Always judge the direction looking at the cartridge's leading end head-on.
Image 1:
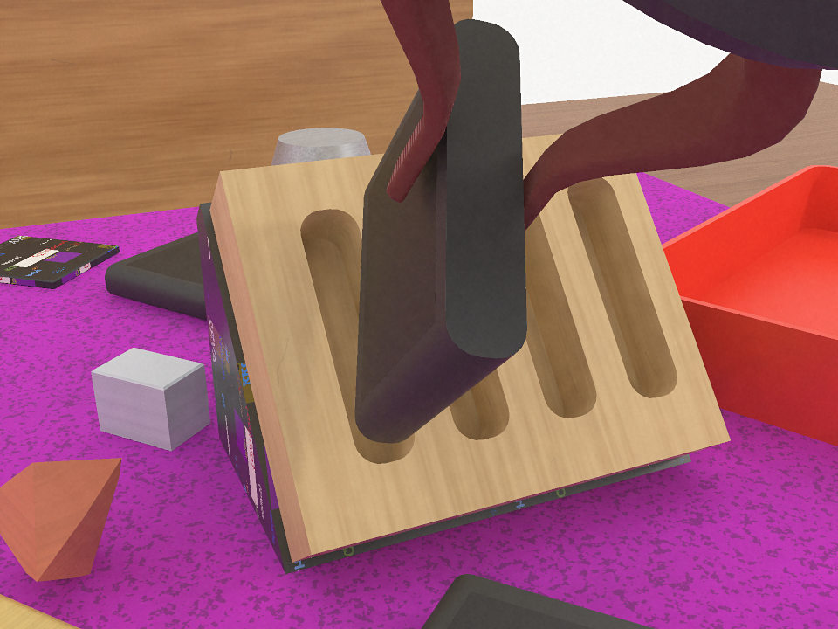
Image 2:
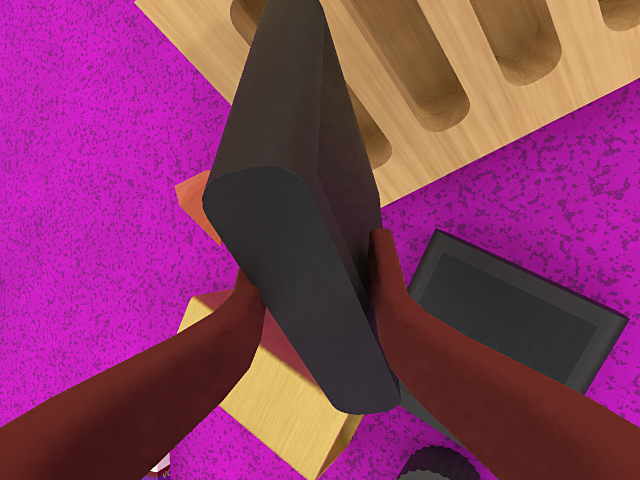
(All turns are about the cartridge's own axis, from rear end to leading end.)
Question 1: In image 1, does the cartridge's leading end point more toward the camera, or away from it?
Away
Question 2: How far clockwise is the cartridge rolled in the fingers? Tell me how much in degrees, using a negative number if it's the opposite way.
18
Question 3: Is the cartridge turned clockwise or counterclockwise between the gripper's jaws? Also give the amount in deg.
18 degrees clockwise
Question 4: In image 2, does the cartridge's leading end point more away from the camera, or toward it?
Away
